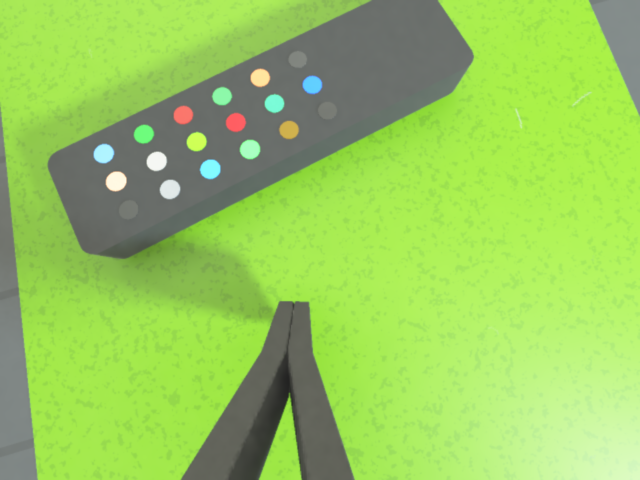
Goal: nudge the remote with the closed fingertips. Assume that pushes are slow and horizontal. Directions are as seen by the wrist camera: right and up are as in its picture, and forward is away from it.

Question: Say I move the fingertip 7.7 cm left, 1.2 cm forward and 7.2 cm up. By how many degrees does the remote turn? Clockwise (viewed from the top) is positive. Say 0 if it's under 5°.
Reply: 31

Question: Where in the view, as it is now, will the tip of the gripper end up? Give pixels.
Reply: [96, 127]

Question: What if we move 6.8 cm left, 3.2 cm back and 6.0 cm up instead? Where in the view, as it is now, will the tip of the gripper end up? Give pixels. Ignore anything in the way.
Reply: [14, 115]

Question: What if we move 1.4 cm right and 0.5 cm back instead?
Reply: [336, 327]

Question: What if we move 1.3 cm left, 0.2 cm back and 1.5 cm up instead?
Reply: [256, 279]
